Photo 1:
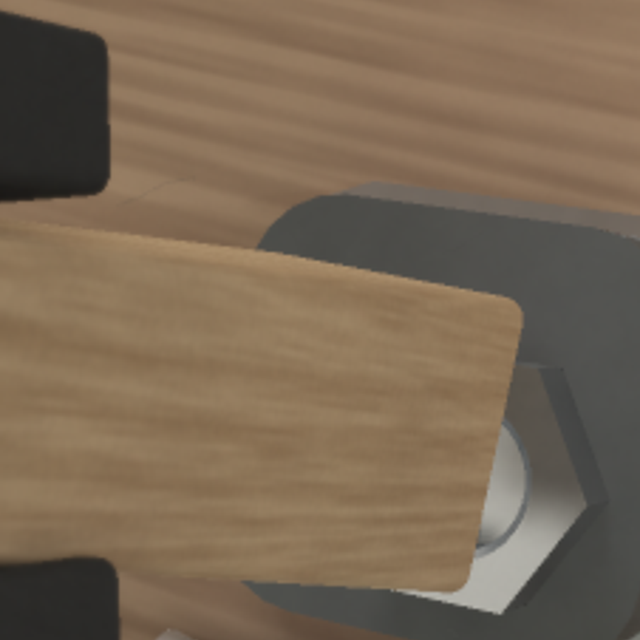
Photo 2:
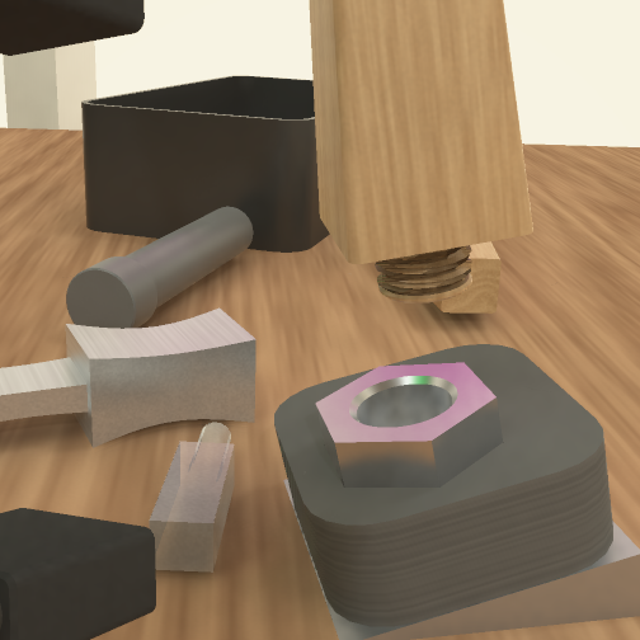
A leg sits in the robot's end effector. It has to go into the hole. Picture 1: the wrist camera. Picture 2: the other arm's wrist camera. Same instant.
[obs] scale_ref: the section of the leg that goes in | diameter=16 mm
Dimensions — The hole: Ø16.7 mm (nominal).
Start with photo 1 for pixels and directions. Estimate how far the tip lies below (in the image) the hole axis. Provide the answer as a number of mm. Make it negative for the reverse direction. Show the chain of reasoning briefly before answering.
Tip at (398, 423), hole at (453, 479)
Gap along the axis ≈ 19.5 mm
Pushed straight in, it lands at (467, 419)
Its miss has a component of 58.4 px toward the top of the picture
Scale that way ≈ 8.82 px/mm
Offset = 58.4 / 8.82 = 6.6 mm
=> -6.6
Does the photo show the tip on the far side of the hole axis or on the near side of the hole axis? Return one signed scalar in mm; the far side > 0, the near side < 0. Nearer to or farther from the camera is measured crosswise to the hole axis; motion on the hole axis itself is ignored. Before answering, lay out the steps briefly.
Photo 1: tip at (398, 423), hole at (453, 479)
Photo 2: tip at (425, 286), hole at (402, 400)
Let g be the gap along the axis, d the offset away from photo 1's camera, and s the offset downward in photo 1
s ≈ -6.6 mm
In photo 1 it looks 4.7 mm out along the axis: 0.38 g + 0.92 d + 0.04 s = 4.7
In photo 2 it looks 17.8 mm out along the axis: 0.9 g + 0.39 d - 0.2 s = 17.8
Solving: g = 19.5 mm, d = -2.6 mm
=> -2.6
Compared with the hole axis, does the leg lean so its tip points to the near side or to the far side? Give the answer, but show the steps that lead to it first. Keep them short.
Tip at (398, 423)
50 mm back along its center line: (164, 401)
If it were straight, that would be at (133, 439)
The difference has a component of 33.4 px to the near side
At about 11.33 px/mm, that's 33.4 / 11.33 = 2.9 mm
Its back end leans asin(2.9 / 50) = 3° that way, so its tip points to the far side
=> Far side
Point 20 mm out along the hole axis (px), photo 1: (380, 489)
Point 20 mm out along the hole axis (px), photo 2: (382, 292)
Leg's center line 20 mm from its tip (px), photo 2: (415, 167)
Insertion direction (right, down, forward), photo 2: [0.19, 0.91, 0.37]
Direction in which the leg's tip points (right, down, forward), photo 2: [0.12, 0.91, 0.40]
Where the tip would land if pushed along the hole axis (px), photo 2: (443, 391)
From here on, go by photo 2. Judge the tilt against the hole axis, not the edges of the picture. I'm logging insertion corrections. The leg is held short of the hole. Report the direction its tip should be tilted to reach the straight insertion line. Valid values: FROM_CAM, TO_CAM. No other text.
TO_CAM
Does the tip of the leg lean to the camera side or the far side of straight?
It leans to the far side, by 2°.
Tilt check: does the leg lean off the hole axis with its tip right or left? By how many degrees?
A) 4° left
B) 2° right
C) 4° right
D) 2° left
A
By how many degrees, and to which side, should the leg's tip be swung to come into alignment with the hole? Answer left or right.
4 degrees, right
